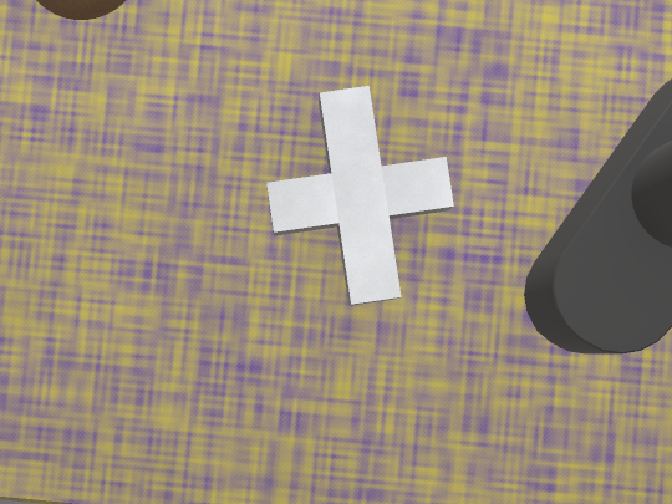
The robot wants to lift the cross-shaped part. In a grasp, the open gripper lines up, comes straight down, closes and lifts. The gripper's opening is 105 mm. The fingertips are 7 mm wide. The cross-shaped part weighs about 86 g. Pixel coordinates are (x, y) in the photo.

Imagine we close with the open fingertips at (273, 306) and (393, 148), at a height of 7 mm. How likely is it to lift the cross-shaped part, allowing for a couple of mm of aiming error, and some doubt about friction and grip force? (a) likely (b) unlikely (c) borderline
a
